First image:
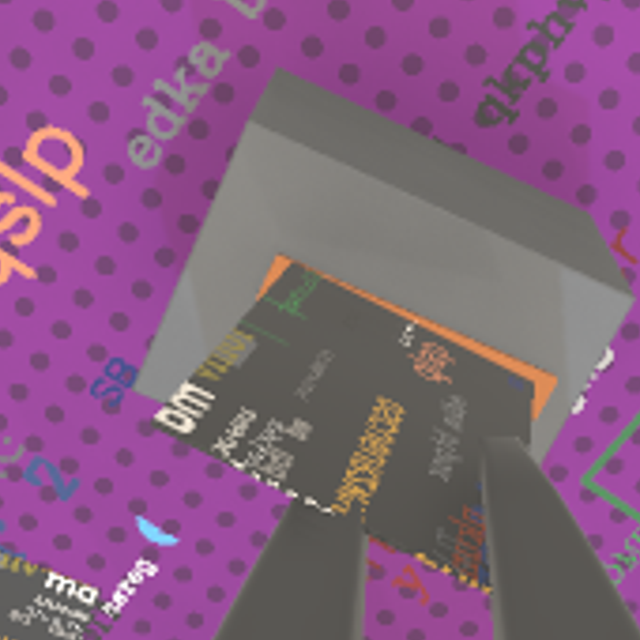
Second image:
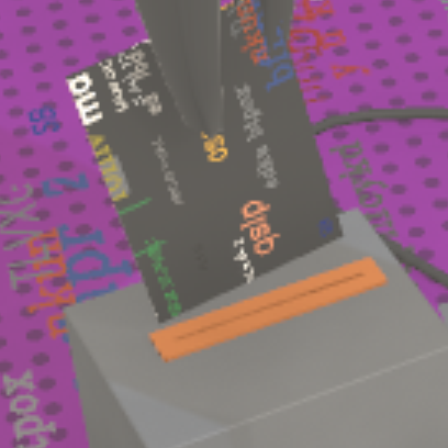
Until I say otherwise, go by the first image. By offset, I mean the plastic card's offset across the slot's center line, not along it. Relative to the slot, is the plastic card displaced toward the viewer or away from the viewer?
Toward the viewer
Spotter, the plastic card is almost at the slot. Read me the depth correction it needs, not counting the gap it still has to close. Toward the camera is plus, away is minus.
-6 mm
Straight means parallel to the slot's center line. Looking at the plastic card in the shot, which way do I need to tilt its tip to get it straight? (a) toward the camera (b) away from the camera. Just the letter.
a
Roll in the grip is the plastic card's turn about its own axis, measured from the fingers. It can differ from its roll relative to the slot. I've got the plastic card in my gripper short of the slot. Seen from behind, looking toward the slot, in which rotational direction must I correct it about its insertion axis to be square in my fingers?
Counter-clockwise
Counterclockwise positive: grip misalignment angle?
-27°
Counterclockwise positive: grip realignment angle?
+27°
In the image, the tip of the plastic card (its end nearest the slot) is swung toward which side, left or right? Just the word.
right
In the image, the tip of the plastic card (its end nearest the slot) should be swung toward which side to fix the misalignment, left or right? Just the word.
left
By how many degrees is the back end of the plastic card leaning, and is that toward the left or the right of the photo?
8°, toward the left.
